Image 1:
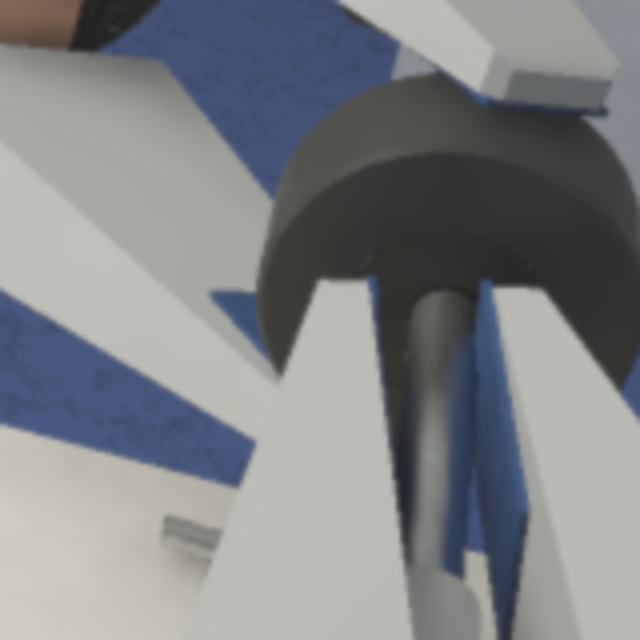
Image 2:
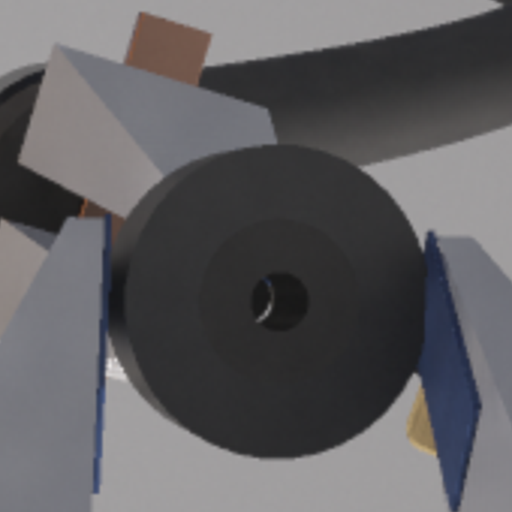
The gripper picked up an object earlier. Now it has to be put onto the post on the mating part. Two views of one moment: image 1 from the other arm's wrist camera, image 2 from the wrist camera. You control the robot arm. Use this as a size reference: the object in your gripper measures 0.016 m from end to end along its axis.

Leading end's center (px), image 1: (447, 316)
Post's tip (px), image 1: (446, 320)
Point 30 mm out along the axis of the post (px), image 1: (458, 178)
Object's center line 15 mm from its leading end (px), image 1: (453, 242)
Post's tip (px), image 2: (245, 297)
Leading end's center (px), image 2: (246, 296)
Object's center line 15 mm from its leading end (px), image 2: (276, 301)
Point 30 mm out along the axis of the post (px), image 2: (310, 307)
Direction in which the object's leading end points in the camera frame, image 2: [-0.15, 0.01, 0.99]
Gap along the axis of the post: 0.9 mm
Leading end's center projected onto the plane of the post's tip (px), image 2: (244, 296)
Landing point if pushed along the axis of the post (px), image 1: (446, 321)
